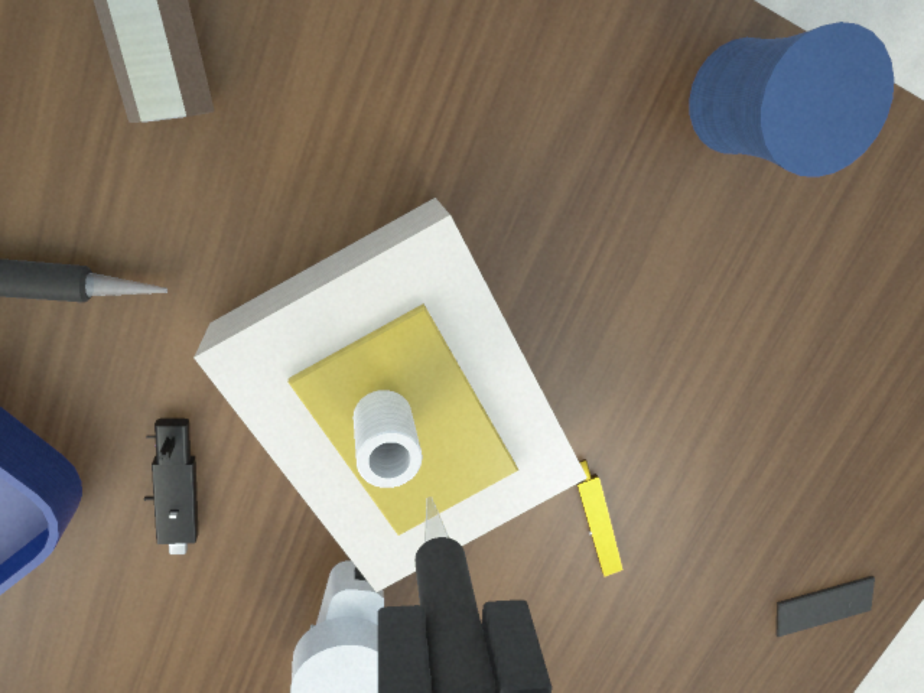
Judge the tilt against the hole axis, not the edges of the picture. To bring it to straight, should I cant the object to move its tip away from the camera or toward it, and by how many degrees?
Tip toward the camera, 2°

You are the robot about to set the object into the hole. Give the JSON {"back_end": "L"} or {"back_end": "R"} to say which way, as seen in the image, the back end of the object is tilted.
{"back_end": "L"}

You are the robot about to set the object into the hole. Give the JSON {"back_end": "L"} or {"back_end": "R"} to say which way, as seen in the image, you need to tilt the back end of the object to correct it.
{"back_end": "R"}

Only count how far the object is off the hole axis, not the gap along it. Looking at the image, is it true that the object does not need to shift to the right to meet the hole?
Yes

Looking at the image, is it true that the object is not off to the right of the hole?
No

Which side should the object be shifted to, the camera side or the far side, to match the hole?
The camera side, 2.0 mm.
